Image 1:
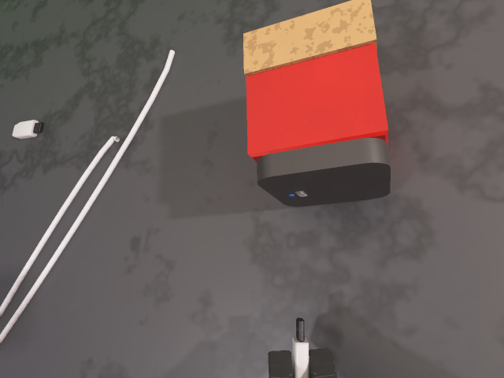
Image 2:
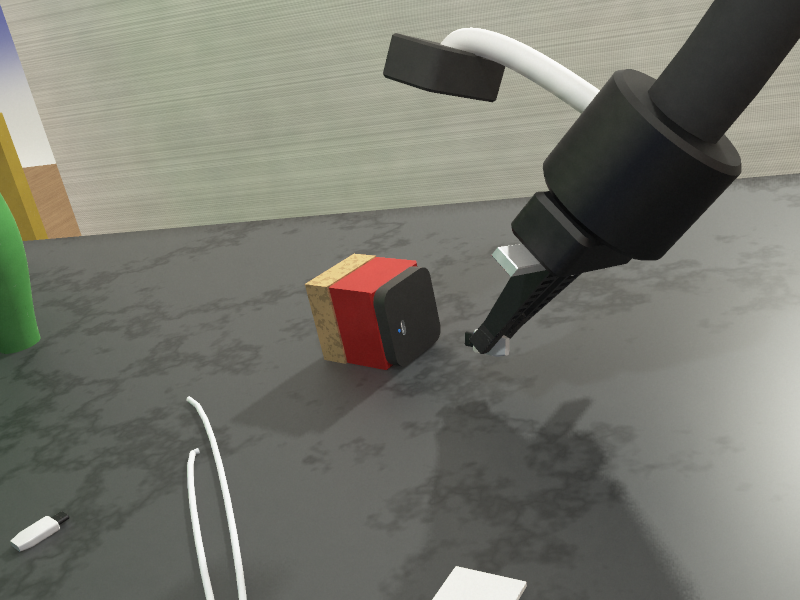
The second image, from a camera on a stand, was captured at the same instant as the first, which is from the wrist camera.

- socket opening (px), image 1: (301, 193)
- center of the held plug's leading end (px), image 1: (300, 319)
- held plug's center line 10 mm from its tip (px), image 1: (300, 348)
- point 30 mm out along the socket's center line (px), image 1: (306, 269)
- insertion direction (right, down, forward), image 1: [-0.03, -0.96, 0.28]
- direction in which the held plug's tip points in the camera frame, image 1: [0.04, -0.97, 0.25]
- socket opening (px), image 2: (403, 327)
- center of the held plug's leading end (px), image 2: (466, 338)
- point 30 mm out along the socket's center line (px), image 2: (444, 333)
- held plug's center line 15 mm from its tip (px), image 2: (487, 342)
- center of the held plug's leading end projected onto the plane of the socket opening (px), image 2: (399, 328)
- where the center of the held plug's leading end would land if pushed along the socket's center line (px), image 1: (292, 194)
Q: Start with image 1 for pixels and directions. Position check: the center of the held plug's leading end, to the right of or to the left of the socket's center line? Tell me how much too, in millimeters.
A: 3.6 mm left
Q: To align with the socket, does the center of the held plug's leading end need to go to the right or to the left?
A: right
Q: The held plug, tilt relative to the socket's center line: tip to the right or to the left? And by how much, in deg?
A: 4° right
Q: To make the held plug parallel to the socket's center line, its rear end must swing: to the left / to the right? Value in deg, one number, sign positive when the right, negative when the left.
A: +4
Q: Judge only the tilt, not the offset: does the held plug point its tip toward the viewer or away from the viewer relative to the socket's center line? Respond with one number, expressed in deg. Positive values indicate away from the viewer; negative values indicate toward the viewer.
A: -1
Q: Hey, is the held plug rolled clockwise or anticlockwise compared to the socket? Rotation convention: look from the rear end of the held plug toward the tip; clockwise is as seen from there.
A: clockwise
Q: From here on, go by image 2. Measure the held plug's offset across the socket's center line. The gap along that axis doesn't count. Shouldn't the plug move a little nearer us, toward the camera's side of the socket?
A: No
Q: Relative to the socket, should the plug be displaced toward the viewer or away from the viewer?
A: Away from the viewer
